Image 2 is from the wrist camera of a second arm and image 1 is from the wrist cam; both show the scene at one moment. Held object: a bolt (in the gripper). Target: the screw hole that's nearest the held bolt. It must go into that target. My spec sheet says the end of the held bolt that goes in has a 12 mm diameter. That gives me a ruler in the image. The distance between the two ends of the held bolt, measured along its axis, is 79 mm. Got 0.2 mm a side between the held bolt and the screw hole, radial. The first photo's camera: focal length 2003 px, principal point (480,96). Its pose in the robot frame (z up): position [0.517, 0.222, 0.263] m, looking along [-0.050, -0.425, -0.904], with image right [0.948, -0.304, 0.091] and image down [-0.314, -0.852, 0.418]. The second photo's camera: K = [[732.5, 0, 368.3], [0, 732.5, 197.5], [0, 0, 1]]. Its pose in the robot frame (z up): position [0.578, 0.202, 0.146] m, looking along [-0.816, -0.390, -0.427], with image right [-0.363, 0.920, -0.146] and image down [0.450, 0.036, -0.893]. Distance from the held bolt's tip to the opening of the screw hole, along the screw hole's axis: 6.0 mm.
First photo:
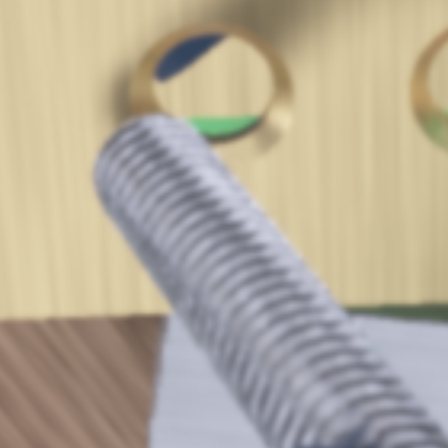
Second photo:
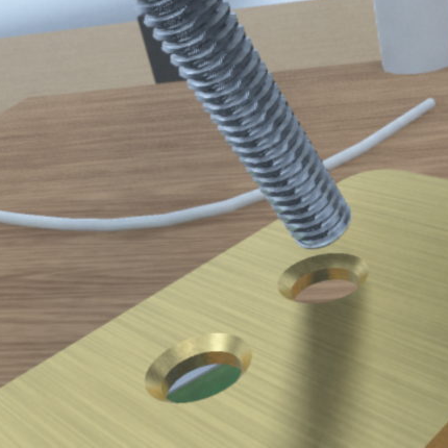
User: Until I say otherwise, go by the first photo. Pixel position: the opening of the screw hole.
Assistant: (212,98)
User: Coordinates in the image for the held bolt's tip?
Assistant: (147,165)
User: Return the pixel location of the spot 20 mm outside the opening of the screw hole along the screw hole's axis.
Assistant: (206,190)
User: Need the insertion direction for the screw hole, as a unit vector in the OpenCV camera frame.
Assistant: [-0.09, -0.42, 0.90]
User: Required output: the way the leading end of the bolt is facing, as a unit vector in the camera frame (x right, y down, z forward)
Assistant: [-0.45, -0.39, 0.80]
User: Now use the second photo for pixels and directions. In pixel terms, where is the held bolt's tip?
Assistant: (323,226)
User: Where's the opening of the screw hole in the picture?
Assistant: (323,276)
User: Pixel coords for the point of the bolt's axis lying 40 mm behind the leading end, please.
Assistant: (211,49)
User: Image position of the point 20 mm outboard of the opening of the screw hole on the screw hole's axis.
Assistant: (302,174)
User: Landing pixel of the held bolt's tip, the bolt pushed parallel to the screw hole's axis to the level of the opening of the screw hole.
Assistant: (329,254)
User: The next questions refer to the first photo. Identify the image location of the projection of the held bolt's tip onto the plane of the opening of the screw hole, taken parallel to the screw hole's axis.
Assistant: (151,139)
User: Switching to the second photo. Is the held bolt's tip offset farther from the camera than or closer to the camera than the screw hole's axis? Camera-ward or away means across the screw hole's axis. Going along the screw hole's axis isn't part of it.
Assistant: Farther
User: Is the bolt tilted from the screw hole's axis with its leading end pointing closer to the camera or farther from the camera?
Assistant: Farther
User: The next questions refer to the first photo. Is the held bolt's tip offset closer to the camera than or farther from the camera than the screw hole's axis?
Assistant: Farther
